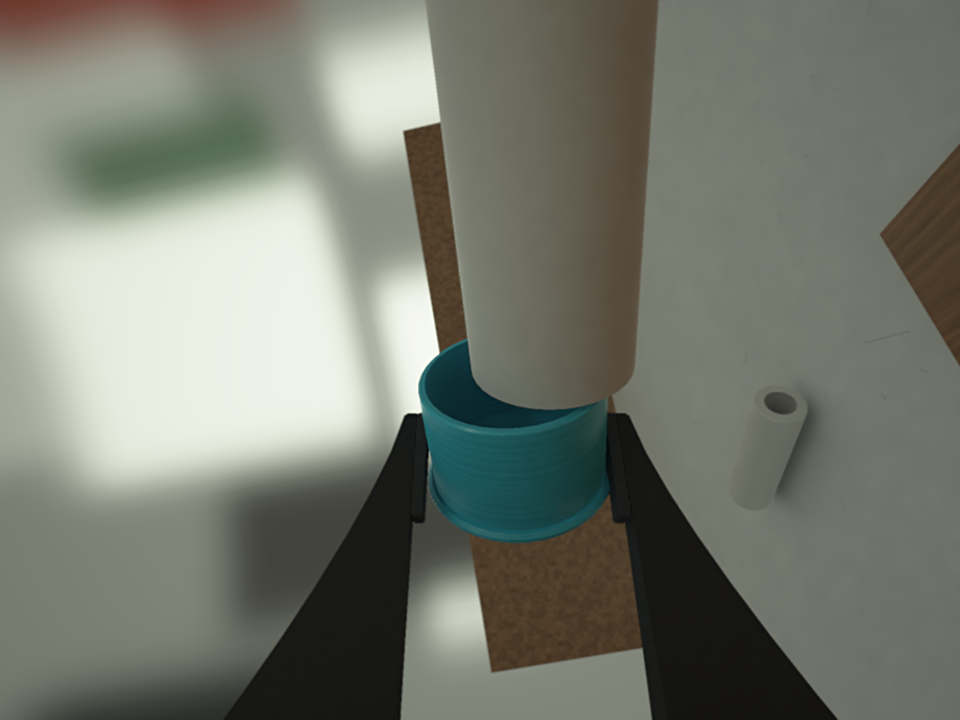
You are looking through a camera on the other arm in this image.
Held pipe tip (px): (551, 361)
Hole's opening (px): (511, 373)
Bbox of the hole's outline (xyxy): [424, 331, 600, 428]
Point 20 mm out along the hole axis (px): (503, 275)
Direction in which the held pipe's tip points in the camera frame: [0.10, 0.85, 0.51]
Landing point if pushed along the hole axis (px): (551, 366)
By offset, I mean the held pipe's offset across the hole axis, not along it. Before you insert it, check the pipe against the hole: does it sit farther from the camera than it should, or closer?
Farther
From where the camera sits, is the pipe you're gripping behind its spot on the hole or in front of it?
Behind
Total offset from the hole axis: 8.0 mm
